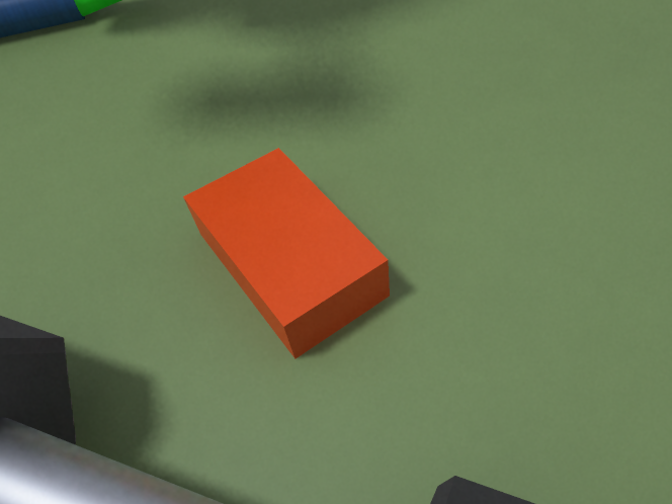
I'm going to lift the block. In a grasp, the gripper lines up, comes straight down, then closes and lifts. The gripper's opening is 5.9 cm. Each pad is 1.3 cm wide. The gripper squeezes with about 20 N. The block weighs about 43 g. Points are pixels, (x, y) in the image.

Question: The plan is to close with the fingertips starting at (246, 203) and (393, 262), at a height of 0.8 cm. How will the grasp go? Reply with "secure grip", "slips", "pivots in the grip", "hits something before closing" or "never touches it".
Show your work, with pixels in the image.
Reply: Way in: a finger hits the block at (223, 176).
Answer: hits something before closing
